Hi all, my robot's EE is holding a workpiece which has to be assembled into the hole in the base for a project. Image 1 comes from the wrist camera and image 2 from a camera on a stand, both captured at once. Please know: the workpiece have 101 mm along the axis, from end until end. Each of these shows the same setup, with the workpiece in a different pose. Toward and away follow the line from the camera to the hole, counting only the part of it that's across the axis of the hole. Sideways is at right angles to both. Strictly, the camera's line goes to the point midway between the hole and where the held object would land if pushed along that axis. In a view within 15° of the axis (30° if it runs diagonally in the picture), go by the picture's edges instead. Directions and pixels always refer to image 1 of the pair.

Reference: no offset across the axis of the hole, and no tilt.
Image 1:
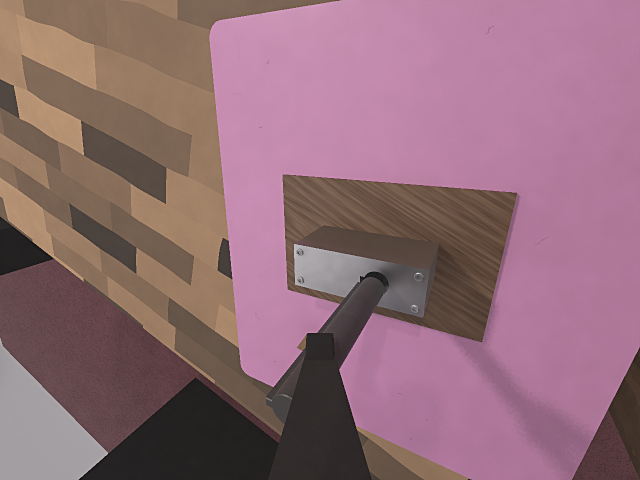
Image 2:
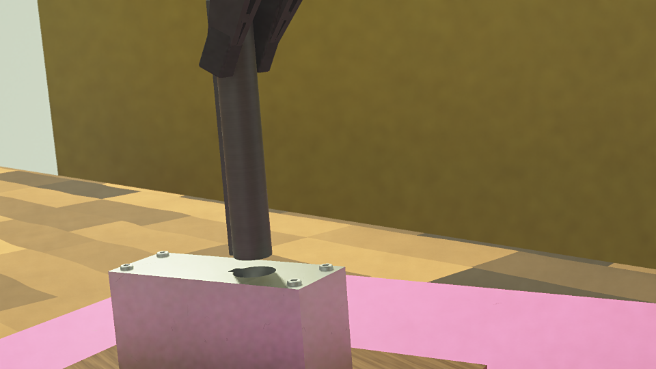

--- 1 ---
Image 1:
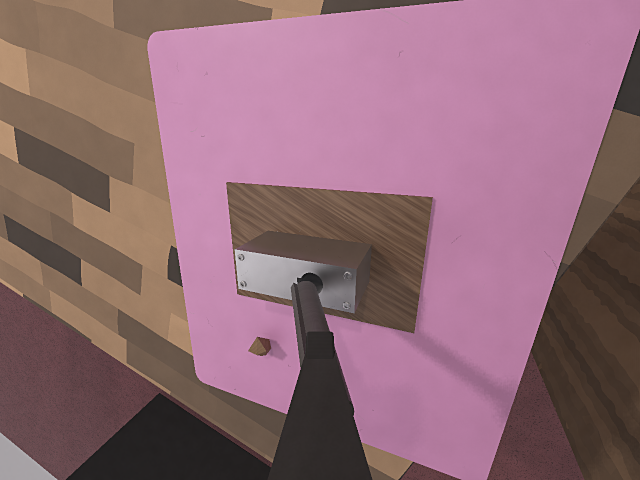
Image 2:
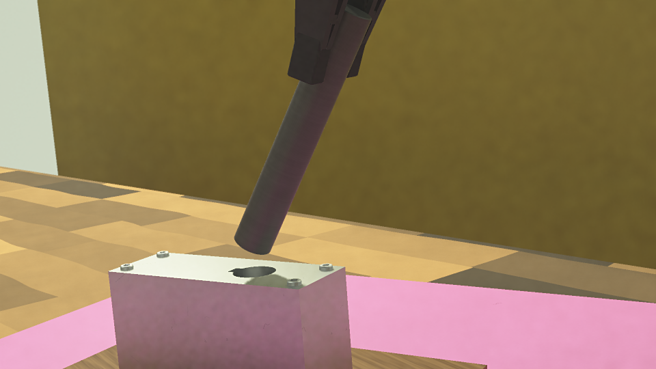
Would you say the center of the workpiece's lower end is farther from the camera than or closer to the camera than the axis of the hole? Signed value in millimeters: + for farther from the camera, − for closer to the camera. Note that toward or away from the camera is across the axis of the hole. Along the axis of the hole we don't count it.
-0.1

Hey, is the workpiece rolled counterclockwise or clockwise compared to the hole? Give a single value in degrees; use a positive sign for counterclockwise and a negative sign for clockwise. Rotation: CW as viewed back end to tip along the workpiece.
-30

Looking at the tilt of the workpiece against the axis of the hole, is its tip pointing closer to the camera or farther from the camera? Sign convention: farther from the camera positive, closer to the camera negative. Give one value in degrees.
+21
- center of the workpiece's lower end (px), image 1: (305, 291)
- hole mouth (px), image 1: (311, 283)
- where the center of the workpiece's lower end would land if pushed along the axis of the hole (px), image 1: (311, 283)
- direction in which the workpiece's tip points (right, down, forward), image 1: [-0.15, -0.27, 0.95]
